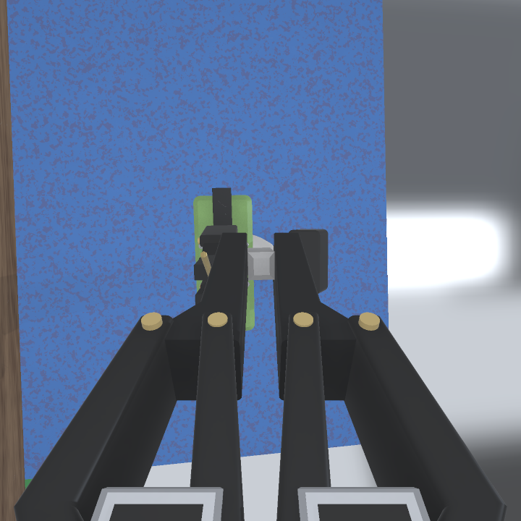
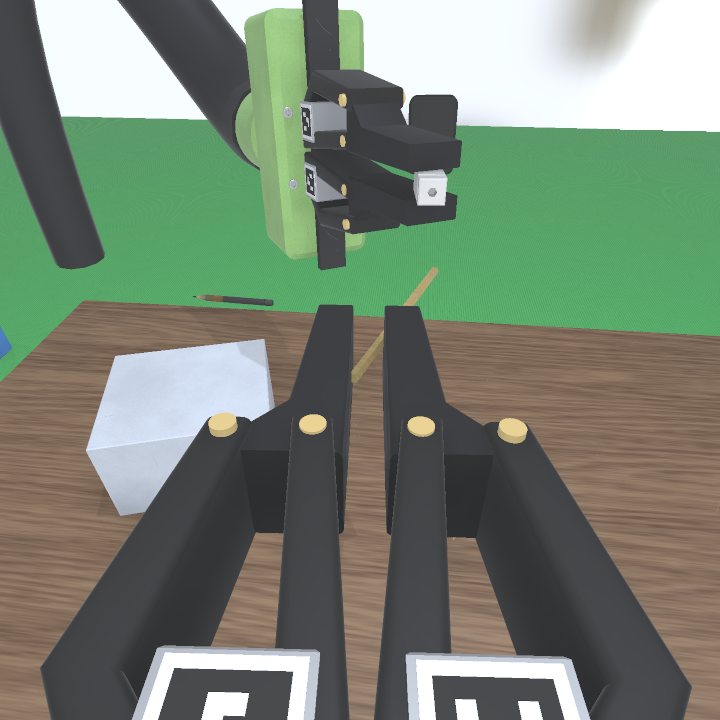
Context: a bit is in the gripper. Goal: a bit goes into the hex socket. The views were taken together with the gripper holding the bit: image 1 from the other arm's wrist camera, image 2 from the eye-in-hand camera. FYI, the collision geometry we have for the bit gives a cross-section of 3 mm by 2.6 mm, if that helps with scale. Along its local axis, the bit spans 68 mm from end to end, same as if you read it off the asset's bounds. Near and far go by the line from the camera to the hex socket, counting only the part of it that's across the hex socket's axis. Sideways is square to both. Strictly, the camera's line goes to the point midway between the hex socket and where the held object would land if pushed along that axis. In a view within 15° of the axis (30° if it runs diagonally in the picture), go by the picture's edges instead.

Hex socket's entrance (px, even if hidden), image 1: [258, 259]
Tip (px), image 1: [203, 254]
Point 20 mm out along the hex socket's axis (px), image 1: [257, 255]
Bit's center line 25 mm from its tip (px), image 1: [208, 269]
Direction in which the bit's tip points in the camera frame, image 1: [0.05, -0.29, -0.96]
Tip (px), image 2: [434, 270]
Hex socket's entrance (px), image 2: [432, 192]
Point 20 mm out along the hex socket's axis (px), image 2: [438, 210]
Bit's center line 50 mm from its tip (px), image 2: [380, 341]
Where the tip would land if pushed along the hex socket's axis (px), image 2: [431, 257]
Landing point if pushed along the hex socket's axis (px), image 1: [200, 256]

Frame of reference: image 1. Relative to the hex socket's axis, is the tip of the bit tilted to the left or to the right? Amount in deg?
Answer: Right, 1 degree

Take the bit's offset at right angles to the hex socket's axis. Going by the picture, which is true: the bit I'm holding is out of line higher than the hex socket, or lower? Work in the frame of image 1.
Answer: higher

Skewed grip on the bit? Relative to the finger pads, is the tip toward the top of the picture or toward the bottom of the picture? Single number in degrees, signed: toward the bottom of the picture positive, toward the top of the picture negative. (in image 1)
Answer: -22

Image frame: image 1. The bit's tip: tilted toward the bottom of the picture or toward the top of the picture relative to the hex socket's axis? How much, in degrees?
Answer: Up, 22 degrees

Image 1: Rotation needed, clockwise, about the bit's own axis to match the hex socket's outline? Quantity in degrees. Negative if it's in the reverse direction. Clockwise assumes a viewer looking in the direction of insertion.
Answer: 0

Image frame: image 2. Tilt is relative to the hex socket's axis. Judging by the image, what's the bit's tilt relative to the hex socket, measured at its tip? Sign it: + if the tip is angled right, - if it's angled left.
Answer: 21°

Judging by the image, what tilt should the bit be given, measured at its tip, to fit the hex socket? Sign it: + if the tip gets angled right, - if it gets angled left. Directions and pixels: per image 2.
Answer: -21°
